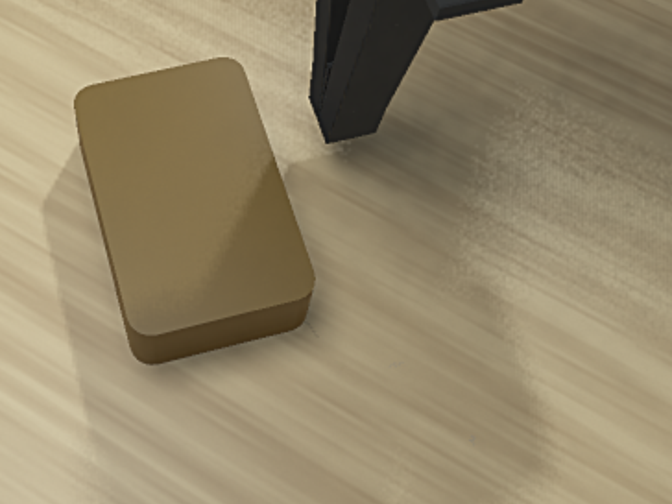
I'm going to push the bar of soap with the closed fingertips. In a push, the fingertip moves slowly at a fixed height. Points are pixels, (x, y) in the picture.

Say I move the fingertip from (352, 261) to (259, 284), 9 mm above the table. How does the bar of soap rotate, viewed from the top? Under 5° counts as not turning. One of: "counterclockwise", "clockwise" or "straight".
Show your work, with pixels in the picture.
In the picture, it goes mostly left.
The center of mass is at (189, 205). Projected to the push's height, it's at (188, 211).
The push's line passes below the center of mass.
Pushing left, below the center of mass, turns it clockwise.
Answer: clockwise
